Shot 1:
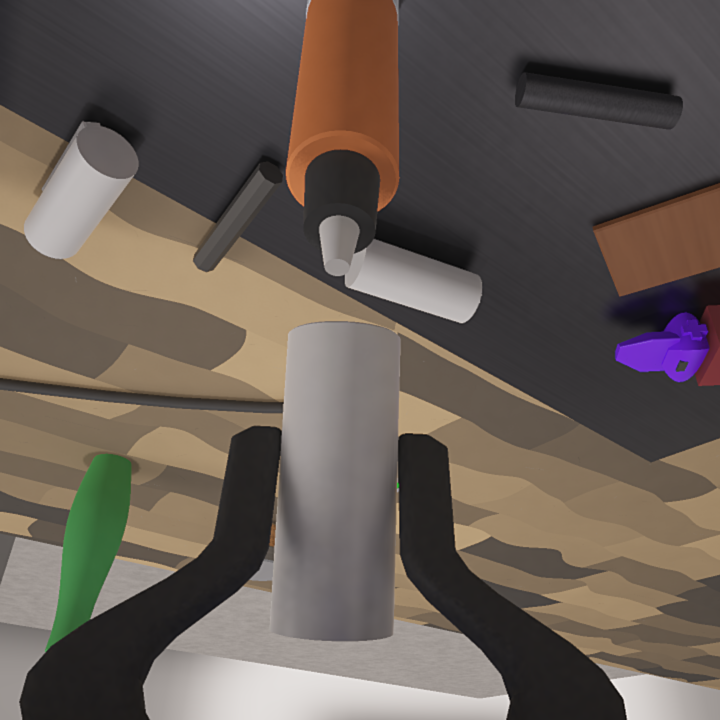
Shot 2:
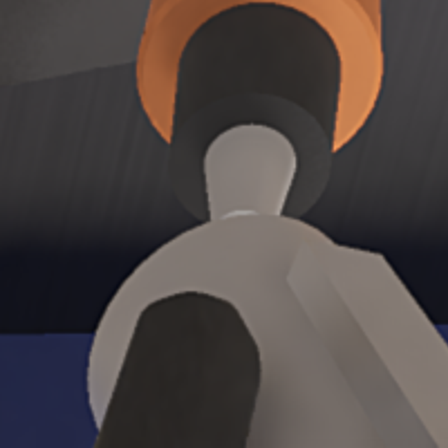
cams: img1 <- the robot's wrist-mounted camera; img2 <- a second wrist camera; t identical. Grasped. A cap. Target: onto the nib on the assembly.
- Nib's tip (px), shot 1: (337, 267)
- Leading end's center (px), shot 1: (344, 336)
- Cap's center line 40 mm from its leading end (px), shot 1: (332, 610)
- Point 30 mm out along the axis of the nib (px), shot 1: (327, 428)
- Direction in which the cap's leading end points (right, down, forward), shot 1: [0.04, -0.97, 0.23]
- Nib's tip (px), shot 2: (242, 234)
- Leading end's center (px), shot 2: (228, 344)
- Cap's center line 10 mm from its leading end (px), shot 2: (273, 435)
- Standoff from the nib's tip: 0.013 m
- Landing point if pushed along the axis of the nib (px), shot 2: (243, 211)
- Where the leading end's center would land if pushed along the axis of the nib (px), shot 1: (347, 271)

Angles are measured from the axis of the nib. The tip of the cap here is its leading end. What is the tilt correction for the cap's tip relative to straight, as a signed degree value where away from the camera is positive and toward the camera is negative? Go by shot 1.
+21°

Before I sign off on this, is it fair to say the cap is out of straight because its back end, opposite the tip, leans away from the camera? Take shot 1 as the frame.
Yes

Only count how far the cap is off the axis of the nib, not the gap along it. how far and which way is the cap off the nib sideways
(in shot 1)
2 mm right

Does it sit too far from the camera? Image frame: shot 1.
Yes.
